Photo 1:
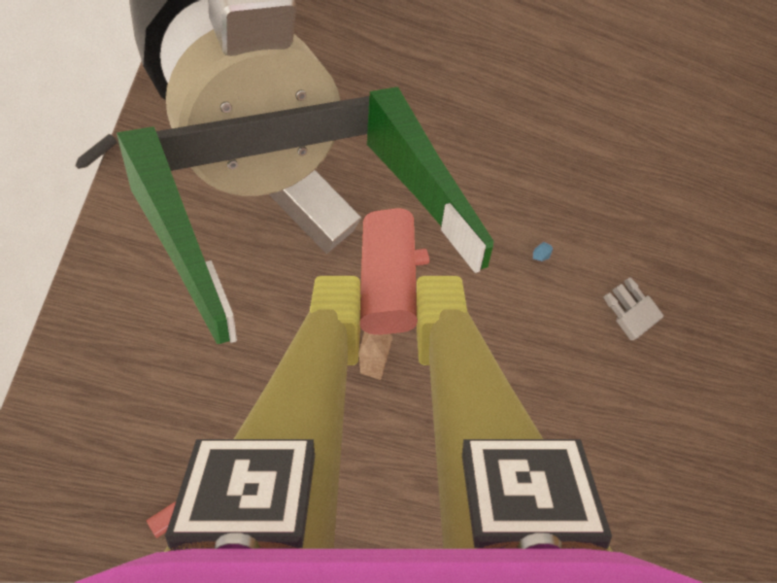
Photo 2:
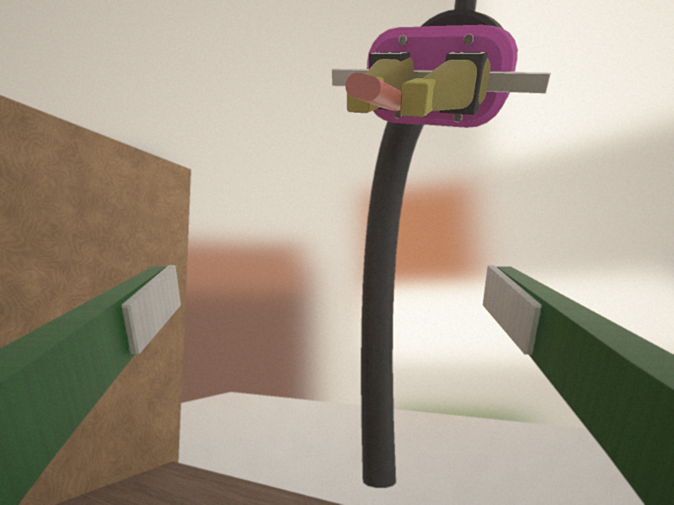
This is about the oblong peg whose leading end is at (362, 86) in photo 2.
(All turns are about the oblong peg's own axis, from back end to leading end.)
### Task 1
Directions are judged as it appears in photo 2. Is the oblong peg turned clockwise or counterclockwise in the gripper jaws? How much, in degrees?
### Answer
10° clockwise
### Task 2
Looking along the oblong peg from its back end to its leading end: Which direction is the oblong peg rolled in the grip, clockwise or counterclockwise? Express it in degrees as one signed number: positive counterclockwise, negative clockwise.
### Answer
10
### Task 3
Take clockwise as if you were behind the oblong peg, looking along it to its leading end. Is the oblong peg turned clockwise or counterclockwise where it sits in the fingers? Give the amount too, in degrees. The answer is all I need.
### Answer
10° counterclockwise
